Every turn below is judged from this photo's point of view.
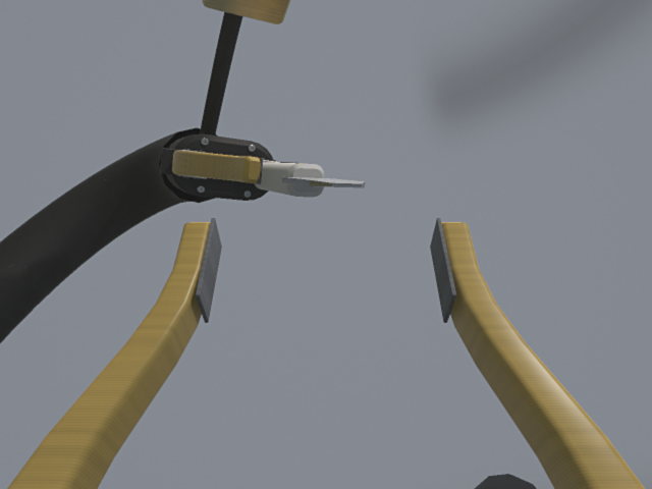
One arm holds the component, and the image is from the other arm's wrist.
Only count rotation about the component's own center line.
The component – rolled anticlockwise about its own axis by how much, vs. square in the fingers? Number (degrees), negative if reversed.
4.4
